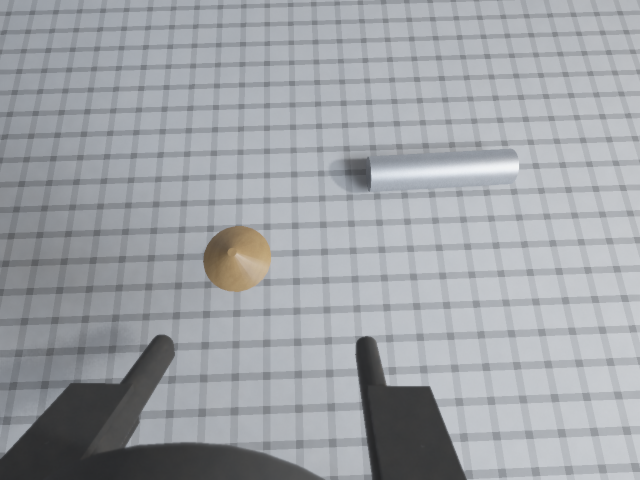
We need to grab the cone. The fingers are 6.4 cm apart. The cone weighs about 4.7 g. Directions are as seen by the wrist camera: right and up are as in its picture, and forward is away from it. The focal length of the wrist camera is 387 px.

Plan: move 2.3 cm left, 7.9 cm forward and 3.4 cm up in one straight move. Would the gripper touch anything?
No

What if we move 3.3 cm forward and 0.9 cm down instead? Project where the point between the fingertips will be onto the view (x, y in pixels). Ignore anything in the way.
(275, 347)

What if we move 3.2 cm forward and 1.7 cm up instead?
(275, 289)
